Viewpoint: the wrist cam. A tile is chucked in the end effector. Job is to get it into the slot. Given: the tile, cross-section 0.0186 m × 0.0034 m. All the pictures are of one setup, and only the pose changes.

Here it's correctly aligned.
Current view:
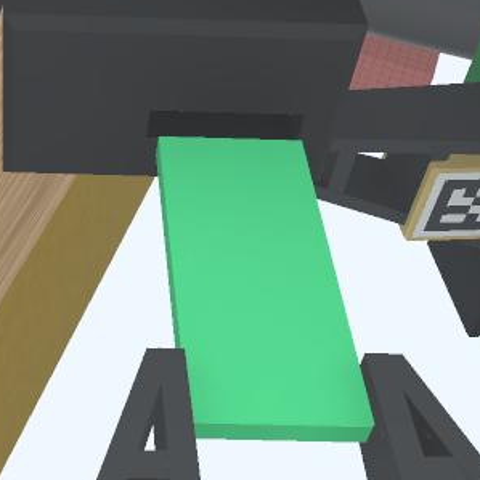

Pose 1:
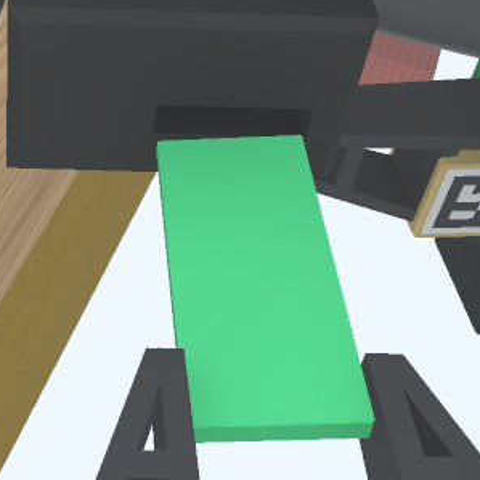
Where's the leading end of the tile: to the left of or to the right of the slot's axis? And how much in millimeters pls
1 mm left
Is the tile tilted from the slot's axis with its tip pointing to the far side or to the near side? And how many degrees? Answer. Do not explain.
0°
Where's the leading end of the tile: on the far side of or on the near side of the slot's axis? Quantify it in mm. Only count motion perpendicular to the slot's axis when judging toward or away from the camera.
2 mm to the far side
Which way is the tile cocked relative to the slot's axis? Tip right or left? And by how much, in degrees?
0°
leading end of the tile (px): [228, 146]
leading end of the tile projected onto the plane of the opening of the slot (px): [225, 132]

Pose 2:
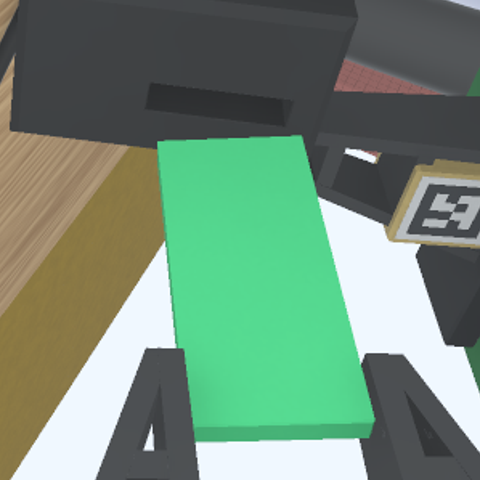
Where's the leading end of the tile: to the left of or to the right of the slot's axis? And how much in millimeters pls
1 mm right
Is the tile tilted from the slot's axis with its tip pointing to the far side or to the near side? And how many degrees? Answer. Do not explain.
3° to the near side
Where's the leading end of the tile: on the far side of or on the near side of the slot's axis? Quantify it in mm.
4 mm to the near side
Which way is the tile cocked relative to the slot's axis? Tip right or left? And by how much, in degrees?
5° left
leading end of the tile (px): [228, 146]
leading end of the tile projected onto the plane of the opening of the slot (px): [224, 85]

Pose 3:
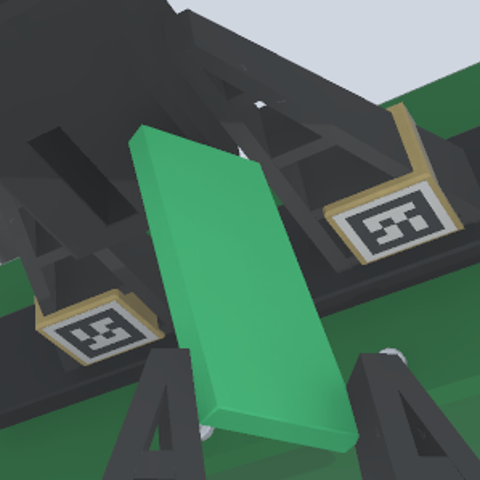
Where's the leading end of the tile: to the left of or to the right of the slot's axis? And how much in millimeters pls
15 mm right
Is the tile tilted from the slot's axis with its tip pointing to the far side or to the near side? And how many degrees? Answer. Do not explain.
1° to the far side
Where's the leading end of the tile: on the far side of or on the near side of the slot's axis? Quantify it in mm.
5 mm to the near side
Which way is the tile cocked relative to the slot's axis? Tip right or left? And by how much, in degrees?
7° left
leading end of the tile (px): [194, 151]
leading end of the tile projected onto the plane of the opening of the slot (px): [194, 145]

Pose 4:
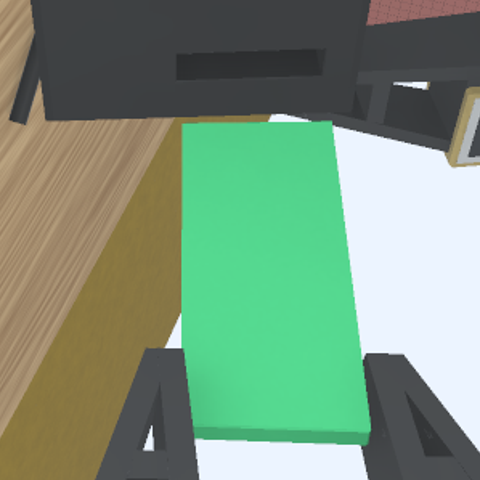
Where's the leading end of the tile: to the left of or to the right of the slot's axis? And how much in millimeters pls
0 mm
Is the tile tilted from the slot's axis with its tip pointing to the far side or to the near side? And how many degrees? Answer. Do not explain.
3° to the near side
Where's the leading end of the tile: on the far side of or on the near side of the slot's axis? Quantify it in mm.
2 mm to the near side
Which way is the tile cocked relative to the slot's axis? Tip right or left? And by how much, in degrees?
4° right
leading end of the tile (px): [256, 129]
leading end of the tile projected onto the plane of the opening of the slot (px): [244, 56]

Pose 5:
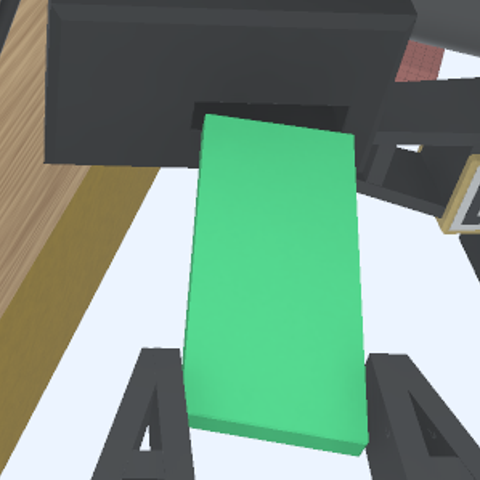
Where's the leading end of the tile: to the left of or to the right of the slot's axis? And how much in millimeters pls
1 mm right
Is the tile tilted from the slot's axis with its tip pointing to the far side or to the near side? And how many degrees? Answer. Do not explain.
3° to the near side
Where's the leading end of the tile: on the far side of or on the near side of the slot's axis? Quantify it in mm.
2 mm to the near side
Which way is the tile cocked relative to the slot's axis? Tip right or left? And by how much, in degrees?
11° right
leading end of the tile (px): [276, 131]
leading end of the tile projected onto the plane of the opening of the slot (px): [270, 107]

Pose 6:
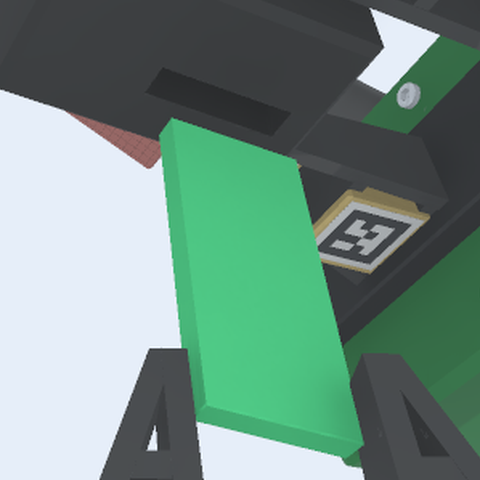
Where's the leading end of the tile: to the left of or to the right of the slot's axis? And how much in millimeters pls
0 mm
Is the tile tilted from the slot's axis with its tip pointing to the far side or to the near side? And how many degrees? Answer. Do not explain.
1° to the far side
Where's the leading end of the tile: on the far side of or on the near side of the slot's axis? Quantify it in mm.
1 mm to the near side
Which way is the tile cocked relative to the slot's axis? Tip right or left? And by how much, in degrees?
0°
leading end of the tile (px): [228, 146]
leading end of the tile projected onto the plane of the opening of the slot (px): [220, 99]

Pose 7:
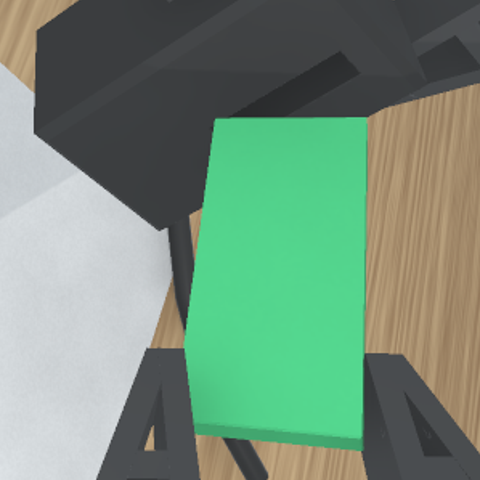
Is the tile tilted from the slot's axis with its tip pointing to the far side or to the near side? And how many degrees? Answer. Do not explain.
4° to the near side
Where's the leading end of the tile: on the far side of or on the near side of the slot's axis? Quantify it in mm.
2 mm to the near side
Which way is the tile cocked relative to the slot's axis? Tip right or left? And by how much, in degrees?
14° right
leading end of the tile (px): [290, 125]
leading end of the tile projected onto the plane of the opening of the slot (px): [281, 91]
